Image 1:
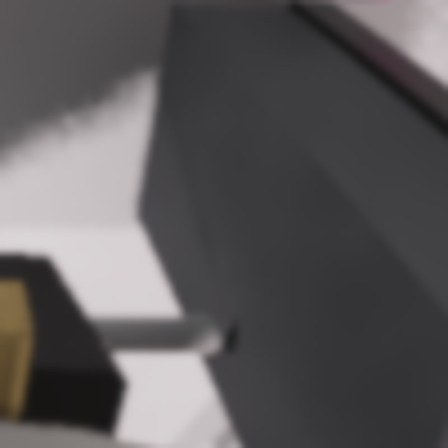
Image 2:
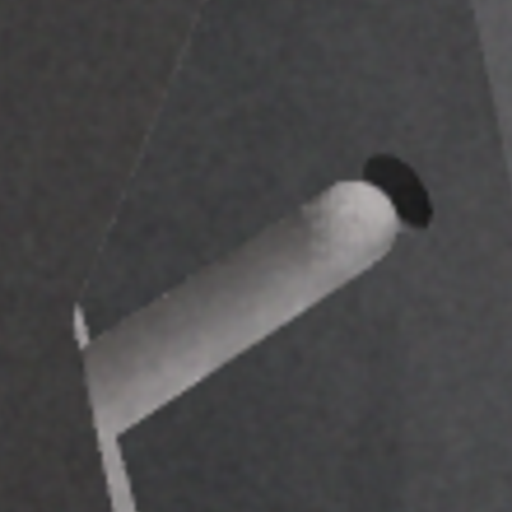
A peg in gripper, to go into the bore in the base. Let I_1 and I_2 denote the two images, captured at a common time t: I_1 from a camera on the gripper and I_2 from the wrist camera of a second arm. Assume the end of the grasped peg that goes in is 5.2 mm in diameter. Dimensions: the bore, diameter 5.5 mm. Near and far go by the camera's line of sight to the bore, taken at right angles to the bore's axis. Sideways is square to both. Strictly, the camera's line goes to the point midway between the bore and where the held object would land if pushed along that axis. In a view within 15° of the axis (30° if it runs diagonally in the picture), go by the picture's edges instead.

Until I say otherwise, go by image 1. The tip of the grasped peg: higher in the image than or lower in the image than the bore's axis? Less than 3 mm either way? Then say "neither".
neither
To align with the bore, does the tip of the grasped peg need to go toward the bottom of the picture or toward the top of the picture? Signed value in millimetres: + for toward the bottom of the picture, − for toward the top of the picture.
0
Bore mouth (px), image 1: (230, 335)
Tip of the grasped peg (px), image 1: (221, 335)
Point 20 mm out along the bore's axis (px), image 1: (92, 333)
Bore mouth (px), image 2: (397, 194)
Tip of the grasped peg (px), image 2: (382, 205)
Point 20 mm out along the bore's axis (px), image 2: (153, 355)
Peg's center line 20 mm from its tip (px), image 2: (136, 366)
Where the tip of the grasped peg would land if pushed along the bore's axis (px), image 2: (397, 195)
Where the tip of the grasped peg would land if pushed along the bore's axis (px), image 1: (229, 335)
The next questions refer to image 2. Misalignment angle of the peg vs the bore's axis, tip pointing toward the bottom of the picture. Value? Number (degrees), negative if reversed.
0
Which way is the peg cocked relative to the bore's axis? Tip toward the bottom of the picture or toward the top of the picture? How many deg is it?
0 degrees
